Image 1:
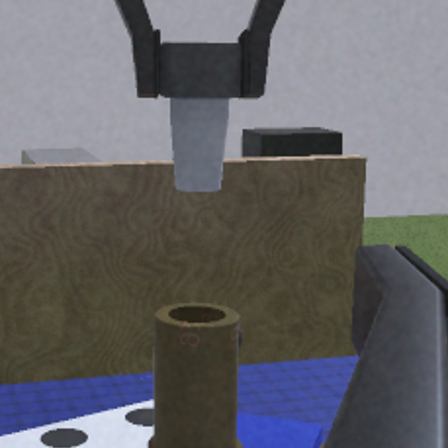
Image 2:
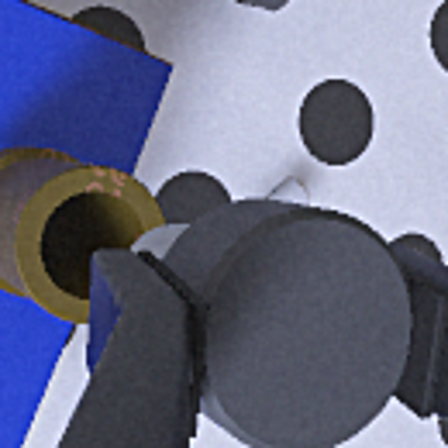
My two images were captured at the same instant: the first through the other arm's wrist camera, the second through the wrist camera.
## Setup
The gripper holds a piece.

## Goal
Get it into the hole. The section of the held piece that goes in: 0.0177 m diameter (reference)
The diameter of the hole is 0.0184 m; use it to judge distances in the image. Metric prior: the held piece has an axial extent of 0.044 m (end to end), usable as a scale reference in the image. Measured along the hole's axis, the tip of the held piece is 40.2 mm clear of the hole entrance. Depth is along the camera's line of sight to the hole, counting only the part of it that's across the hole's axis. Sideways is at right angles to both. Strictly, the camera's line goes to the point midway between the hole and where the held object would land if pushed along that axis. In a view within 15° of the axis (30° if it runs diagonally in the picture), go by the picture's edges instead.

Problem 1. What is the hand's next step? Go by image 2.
It's lined up and straight, so slide it straight in.
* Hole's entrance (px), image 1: (196, 314)
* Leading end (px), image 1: (198, 188)
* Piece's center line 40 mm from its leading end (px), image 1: (200, 56)
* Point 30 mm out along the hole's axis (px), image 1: (198, 220)
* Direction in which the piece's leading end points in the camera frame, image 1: [-0.01, 0.98, 0.18]
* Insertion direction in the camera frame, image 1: [0.00, 0.98, 0.18]
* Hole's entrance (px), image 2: (93, 245)
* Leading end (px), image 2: (171, 276)
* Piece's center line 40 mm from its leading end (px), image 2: (295, 329)
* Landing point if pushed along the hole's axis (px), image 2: (94, 245)
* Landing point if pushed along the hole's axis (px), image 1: (196, 314)
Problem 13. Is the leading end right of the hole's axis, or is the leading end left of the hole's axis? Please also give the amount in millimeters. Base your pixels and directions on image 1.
Left, 0.1 mm
